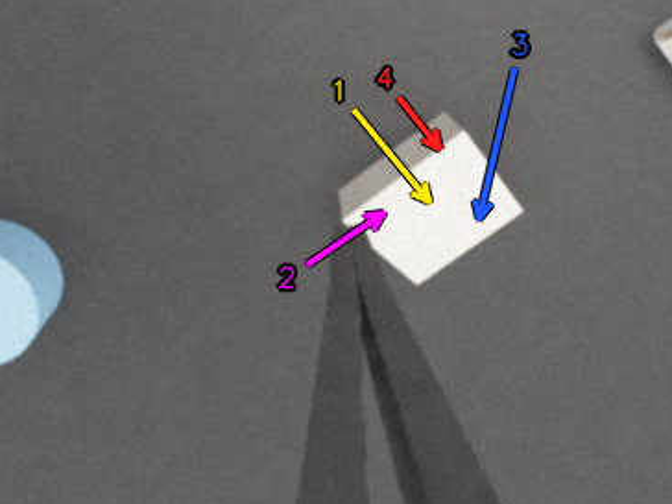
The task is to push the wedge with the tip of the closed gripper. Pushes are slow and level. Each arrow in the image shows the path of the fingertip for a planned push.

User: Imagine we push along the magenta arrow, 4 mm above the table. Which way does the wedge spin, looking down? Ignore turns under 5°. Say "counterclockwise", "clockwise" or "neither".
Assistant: neither
